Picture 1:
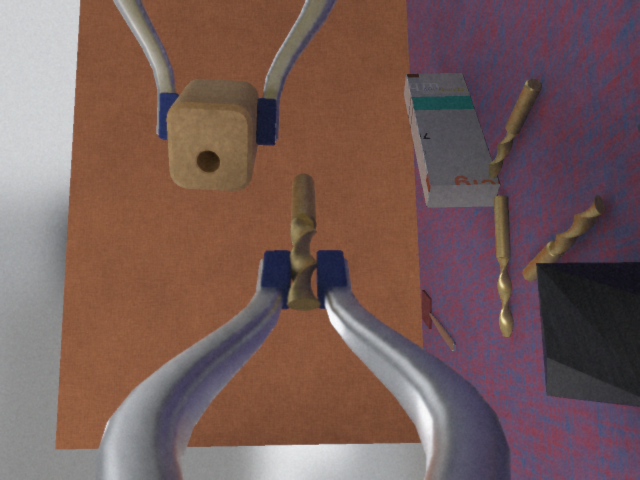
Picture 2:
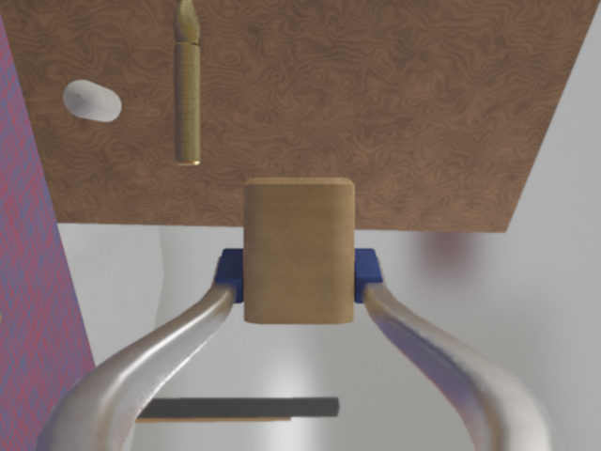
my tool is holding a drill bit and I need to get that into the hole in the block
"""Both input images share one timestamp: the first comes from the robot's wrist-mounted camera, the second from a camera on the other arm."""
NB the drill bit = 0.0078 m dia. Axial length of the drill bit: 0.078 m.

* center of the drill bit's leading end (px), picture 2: (187, 164)
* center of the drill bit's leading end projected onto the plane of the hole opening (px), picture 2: (187, 182)
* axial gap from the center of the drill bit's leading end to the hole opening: 5.2 mm
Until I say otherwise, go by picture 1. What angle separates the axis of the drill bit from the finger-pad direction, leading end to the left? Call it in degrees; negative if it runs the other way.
0
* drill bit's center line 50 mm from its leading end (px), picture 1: (303, 249)
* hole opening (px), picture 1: (208, 162)
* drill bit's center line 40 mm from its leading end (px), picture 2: (186, 28)
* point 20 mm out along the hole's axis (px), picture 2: (301, 112)
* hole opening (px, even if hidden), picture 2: (300, 181)
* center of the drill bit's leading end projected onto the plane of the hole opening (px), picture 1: (303, 177)
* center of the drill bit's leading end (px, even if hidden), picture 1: (303, 183)
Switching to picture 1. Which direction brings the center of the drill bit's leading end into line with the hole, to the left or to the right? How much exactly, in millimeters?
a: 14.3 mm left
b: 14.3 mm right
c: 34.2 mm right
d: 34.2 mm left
d
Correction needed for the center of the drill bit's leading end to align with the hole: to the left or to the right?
left
